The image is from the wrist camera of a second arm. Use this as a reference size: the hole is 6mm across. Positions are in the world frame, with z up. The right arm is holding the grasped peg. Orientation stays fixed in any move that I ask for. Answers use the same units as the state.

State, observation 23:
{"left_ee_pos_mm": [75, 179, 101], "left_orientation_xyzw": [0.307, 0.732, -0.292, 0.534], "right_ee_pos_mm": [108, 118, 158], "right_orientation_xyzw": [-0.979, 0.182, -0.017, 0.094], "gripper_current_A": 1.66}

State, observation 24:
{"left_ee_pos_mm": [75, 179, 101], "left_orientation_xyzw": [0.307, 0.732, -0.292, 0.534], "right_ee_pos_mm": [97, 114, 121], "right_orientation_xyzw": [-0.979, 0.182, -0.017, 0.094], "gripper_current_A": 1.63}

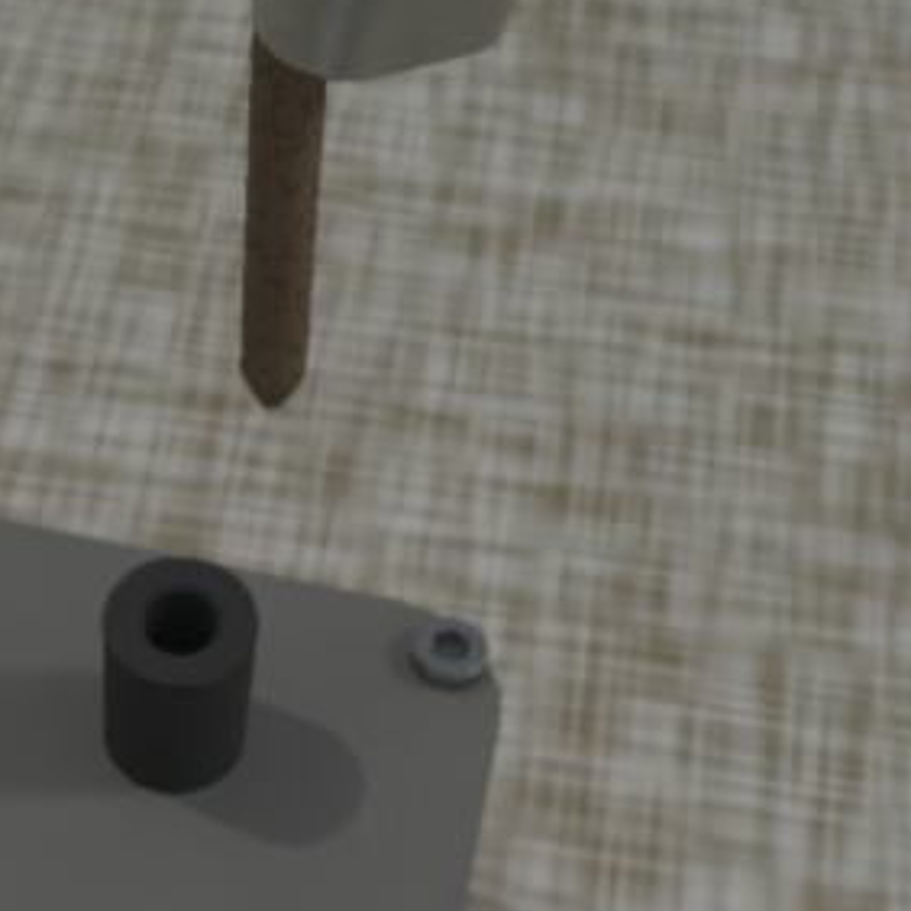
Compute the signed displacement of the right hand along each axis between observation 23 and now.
[-11, -4, -37]
